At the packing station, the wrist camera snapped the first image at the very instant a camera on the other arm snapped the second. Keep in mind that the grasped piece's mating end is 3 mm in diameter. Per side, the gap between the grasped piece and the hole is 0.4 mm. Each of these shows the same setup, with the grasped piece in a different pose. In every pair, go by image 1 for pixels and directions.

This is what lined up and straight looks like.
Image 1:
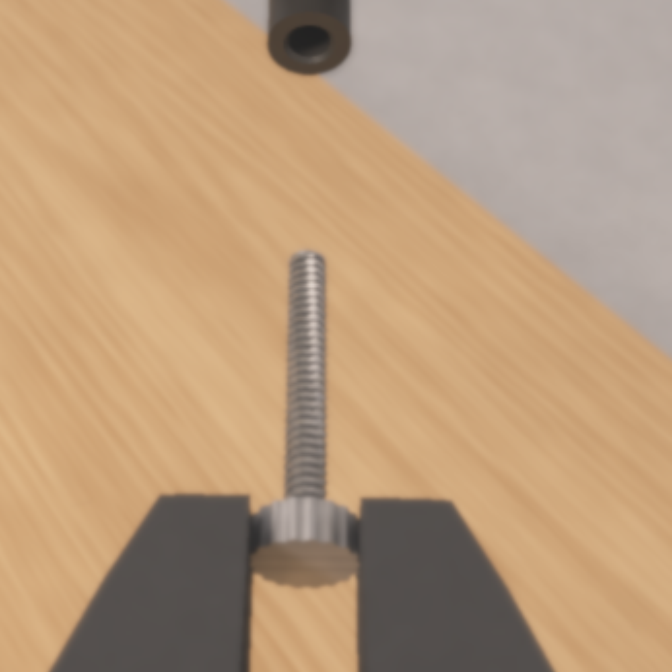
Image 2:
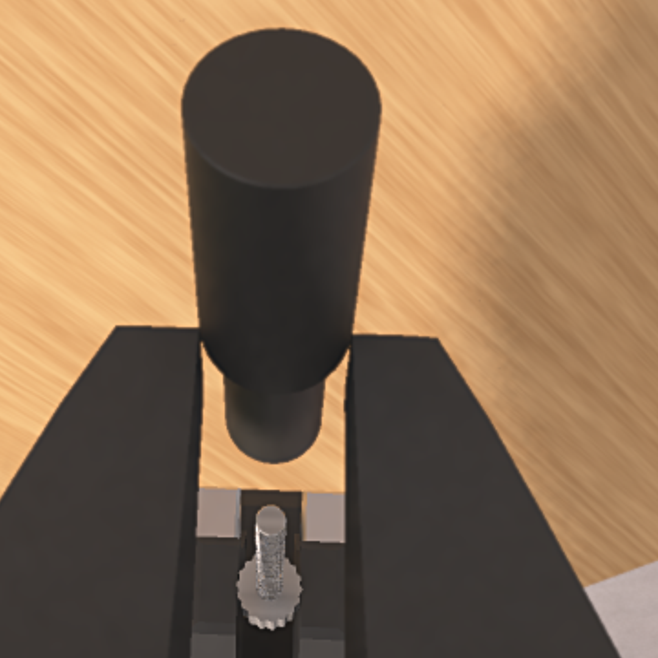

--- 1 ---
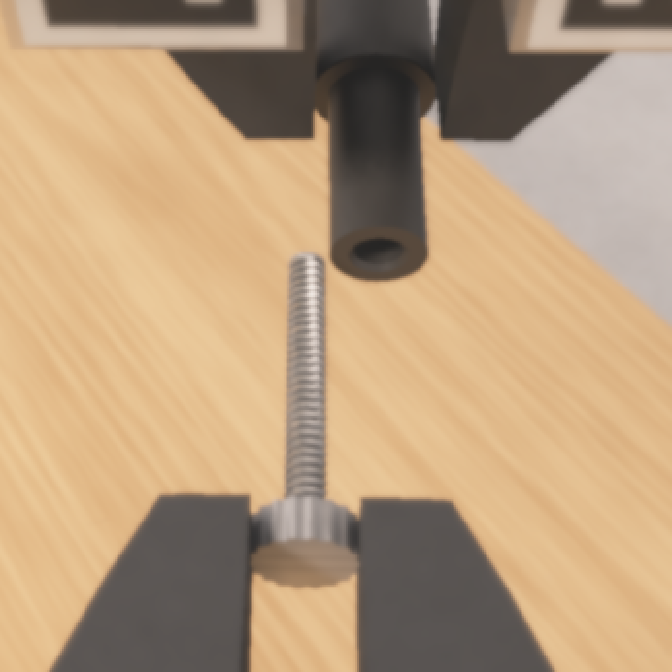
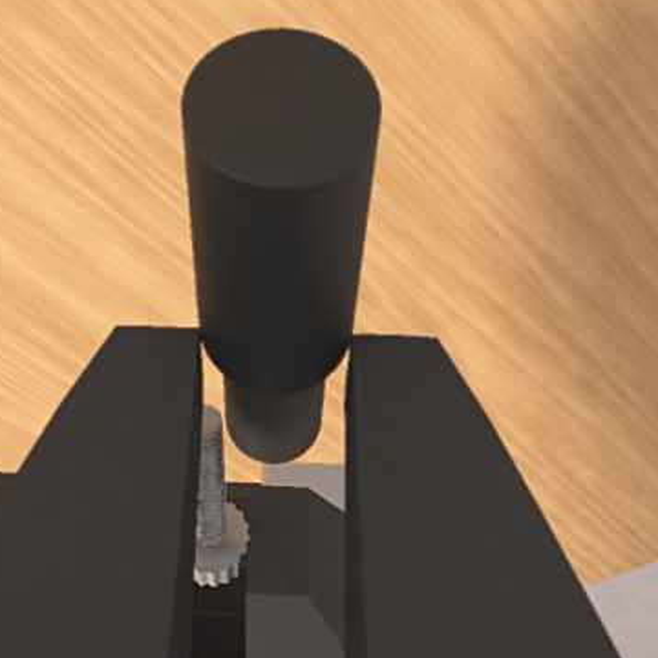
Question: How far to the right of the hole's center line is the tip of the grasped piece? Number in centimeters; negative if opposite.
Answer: -0.55
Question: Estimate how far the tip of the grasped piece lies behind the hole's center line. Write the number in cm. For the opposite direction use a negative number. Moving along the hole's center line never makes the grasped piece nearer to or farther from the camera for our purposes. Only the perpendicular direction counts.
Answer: -0.04
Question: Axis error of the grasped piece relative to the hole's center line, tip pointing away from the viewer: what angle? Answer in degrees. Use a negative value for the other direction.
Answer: 6
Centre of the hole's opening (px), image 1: (379, 255)

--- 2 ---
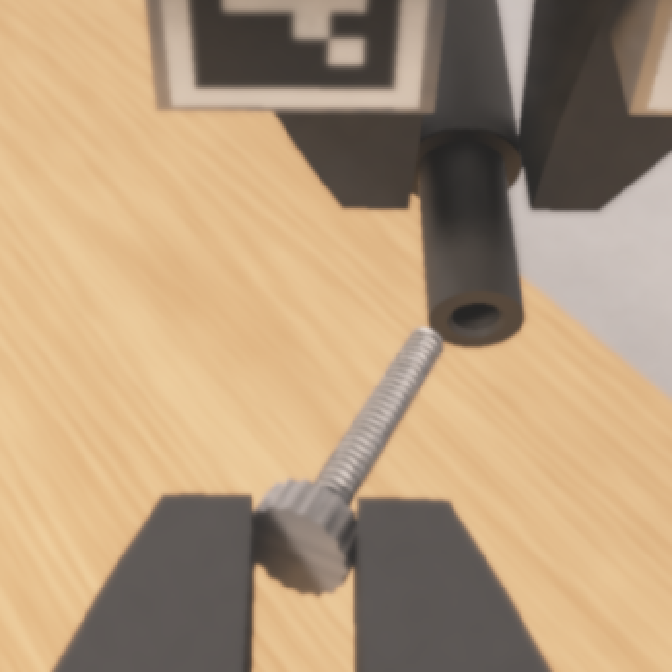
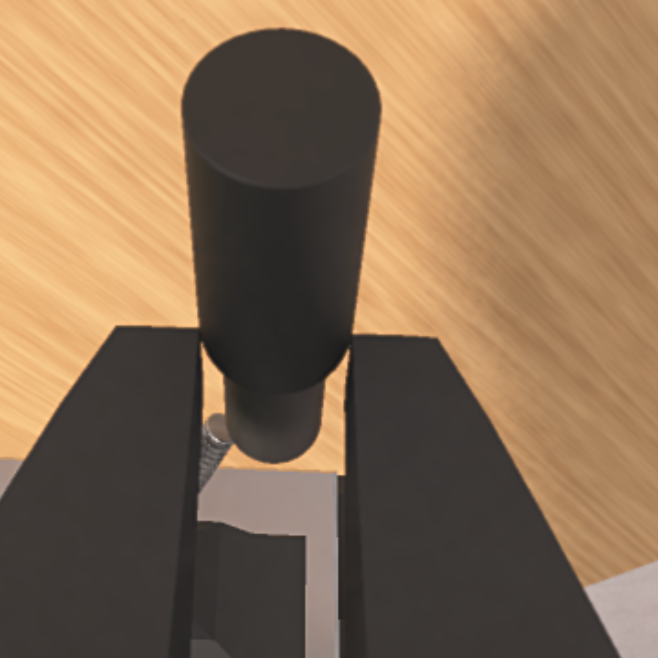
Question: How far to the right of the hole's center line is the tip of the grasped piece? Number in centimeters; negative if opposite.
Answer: -0.40
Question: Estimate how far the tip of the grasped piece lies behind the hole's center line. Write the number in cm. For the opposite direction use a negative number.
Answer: -0.07
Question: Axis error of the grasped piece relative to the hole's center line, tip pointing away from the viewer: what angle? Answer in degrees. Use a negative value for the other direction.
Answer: 22
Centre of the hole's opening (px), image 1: (476, 320)

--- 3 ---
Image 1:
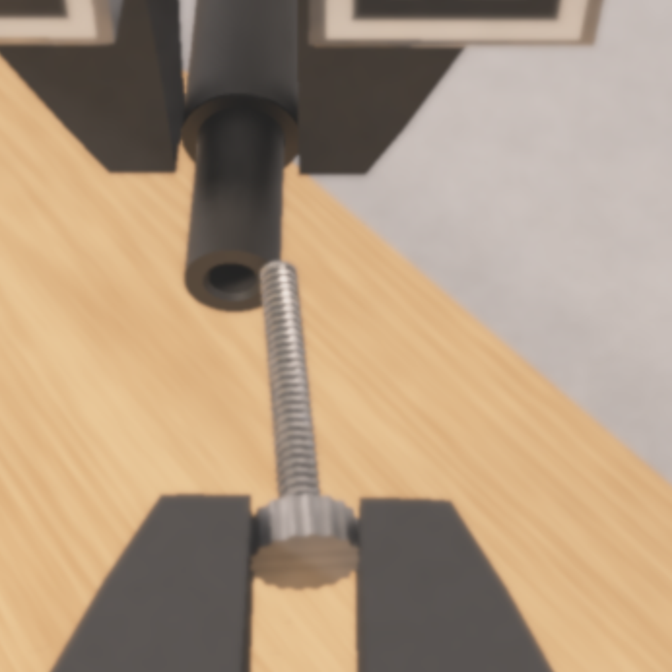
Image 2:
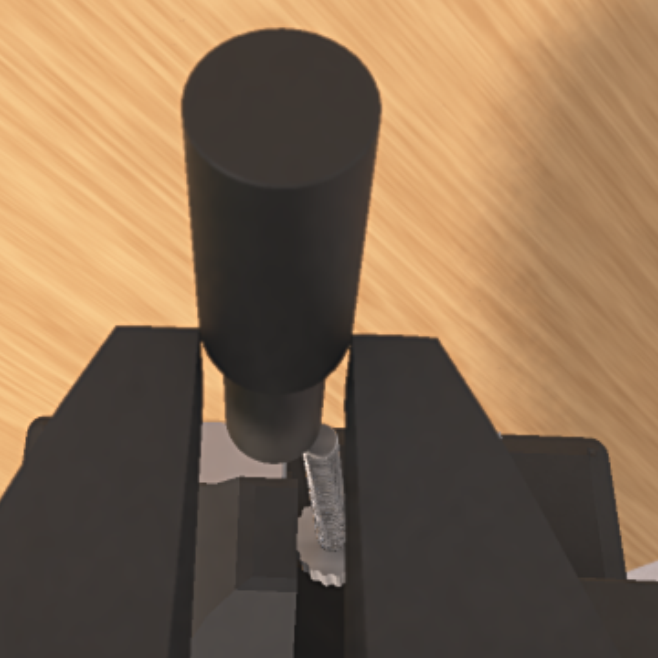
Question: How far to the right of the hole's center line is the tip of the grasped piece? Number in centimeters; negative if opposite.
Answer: 0.36
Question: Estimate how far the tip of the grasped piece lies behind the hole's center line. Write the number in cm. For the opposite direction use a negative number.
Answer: -0.19
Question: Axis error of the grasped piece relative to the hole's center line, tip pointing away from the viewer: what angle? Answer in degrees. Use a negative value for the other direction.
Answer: 1
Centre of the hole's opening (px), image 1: (232, 282)

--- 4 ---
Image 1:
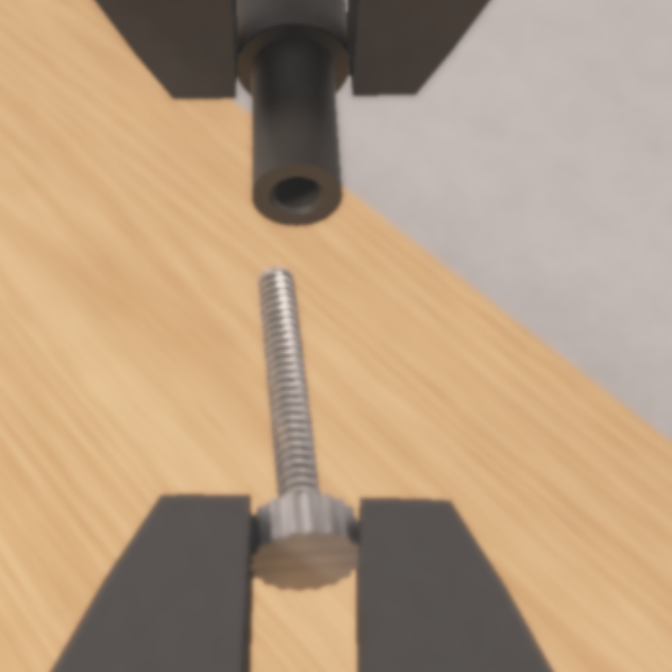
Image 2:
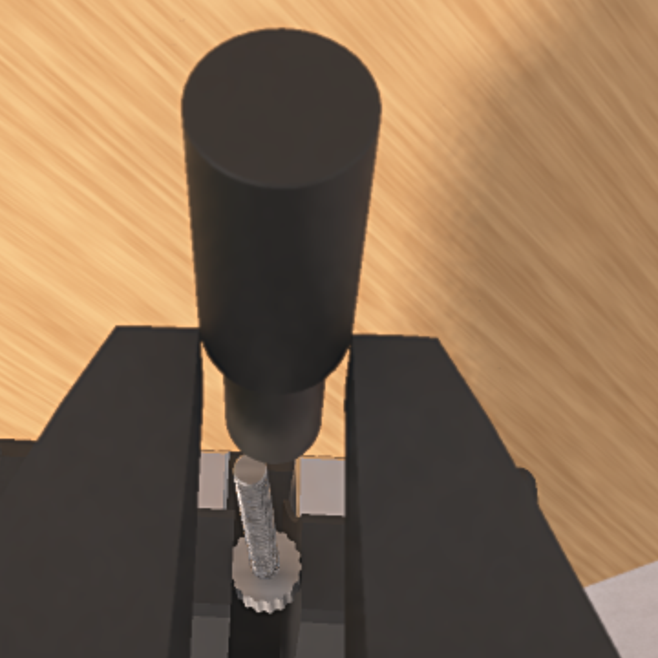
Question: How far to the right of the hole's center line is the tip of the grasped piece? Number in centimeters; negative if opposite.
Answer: -0.19
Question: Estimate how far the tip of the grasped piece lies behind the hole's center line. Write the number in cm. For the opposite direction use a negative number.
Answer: -0.08
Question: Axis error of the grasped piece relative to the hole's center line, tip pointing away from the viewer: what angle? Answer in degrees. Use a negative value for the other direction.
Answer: 4
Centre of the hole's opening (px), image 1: (297, 196)
